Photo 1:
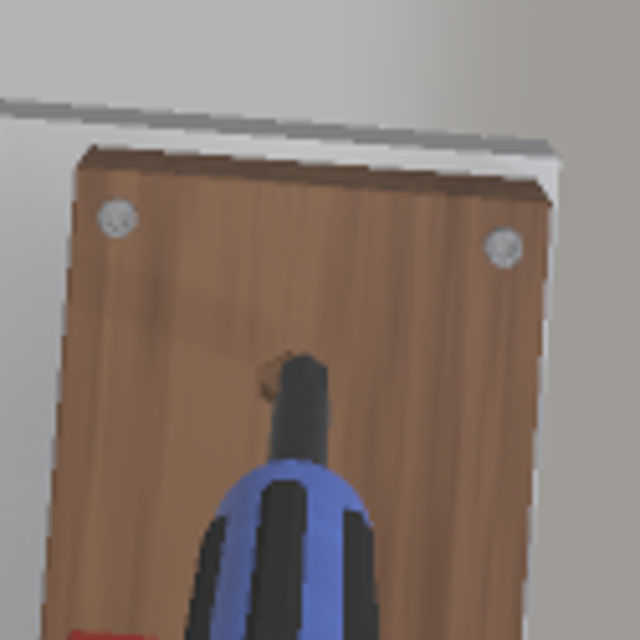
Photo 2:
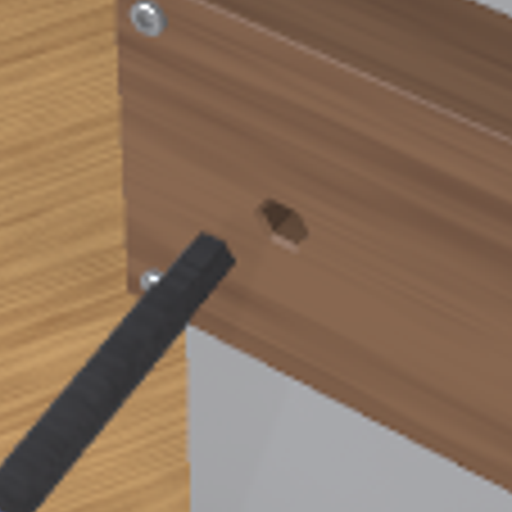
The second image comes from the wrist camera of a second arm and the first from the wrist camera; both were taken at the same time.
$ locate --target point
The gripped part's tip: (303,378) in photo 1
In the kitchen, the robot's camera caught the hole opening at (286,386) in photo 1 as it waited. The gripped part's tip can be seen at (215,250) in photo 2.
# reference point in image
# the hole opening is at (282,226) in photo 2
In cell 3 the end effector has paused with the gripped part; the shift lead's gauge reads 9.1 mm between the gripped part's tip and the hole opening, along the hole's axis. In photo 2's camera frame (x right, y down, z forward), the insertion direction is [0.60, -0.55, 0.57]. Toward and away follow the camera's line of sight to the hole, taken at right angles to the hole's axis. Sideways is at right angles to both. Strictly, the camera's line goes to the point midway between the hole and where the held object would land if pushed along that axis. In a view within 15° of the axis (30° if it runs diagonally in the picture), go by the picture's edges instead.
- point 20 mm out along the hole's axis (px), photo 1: (283,436)
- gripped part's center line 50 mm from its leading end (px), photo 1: (291,547)
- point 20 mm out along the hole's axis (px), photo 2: (186,332)
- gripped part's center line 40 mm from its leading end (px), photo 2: (18,487)
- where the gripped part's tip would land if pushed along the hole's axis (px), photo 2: (258,203)
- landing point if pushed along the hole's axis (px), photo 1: (303,358)
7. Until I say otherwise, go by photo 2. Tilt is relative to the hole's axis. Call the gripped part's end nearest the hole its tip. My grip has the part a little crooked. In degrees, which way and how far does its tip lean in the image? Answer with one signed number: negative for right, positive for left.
2°
